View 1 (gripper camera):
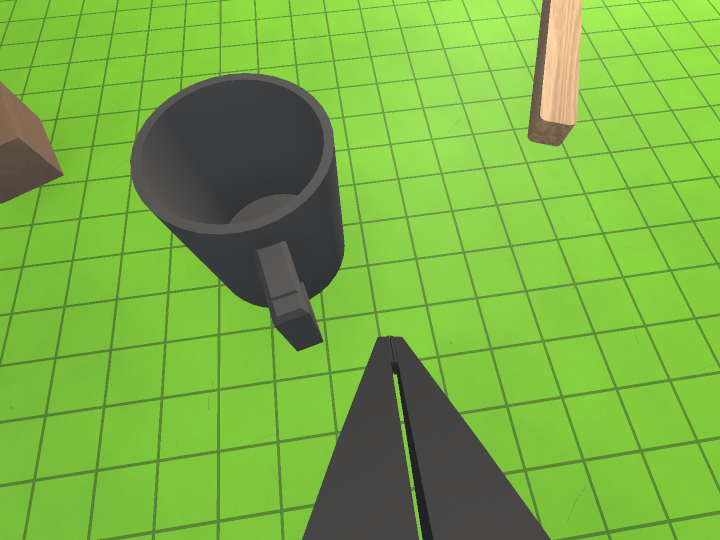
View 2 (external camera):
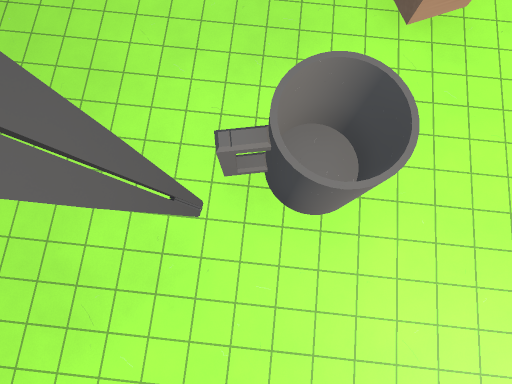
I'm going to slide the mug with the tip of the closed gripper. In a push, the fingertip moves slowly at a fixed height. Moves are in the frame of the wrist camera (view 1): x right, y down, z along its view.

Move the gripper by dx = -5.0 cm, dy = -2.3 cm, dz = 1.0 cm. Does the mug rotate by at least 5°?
Yes.

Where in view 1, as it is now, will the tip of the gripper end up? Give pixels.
(262, 278)

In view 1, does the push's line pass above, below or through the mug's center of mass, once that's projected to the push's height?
Below it

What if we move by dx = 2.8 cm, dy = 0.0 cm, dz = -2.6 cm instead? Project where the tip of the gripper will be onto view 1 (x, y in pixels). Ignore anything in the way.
(488, 358)

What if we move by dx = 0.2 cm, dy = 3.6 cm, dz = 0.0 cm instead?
(395, 436)

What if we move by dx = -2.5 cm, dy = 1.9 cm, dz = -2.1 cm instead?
(314, 413)

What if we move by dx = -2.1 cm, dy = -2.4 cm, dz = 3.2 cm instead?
(338, 274)

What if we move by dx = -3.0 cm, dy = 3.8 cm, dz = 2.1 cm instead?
(315, 421)
